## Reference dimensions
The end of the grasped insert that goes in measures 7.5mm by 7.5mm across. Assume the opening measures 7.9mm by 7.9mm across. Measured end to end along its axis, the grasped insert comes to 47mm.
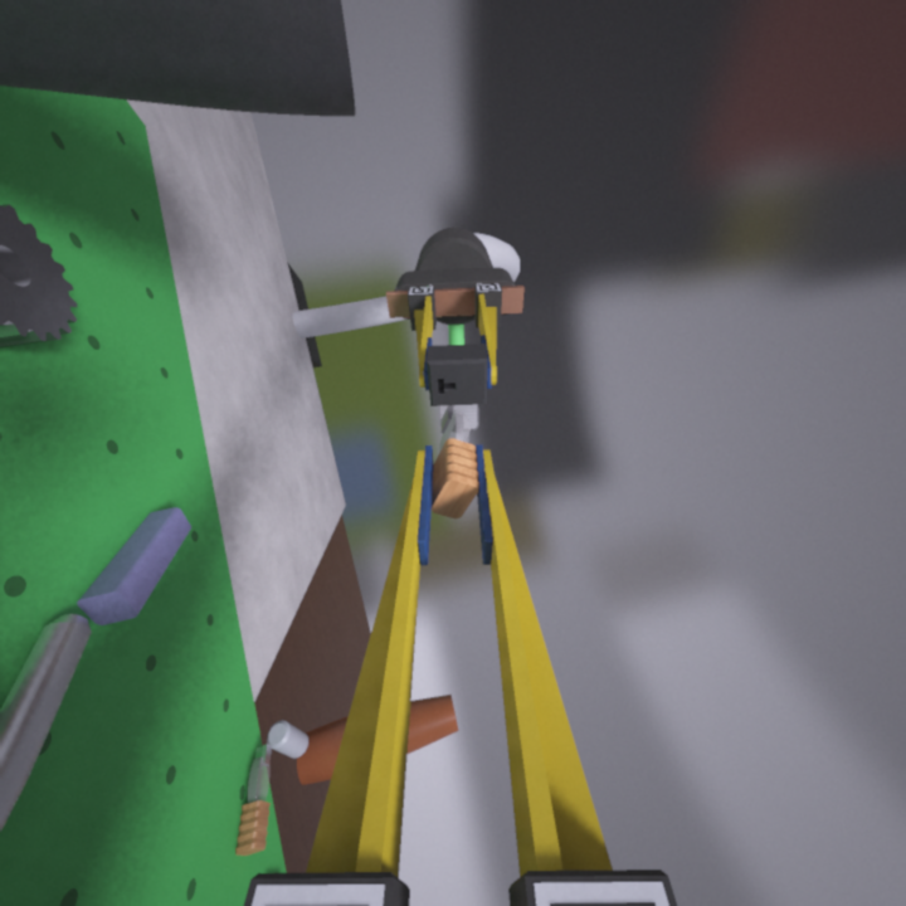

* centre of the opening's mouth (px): x=446, y=386
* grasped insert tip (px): x=453, y=414
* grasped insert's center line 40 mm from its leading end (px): x=454, y=483
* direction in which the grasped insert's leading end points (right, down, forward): [-0.01, -0.63, 0.77]
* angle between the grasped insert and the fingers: 2°
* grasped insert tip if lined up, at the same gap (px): x=446, y=414
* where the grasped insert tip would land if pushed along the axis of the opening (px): x=452, y=386
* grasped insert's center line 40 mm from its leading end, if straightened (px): x=454, y=483
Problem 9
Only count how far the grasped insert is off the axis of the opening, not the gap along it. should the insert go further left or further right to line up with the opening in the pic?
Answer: further left
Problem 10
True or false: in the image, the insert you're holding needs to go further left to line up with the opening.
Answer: True
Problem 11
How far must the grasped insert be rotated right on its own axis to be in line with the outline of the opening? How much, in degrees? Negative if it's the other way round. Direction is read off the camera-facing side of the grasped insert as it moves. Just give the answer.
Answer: -25
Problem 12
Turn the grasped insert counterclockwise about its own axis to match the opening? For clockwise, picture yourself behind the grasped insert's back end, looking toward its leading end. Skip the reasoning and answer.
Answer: yes
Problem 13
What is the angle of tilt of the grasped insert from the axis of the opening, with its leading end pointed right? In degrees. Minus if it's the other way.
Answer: 0
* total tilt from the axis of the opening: 0°
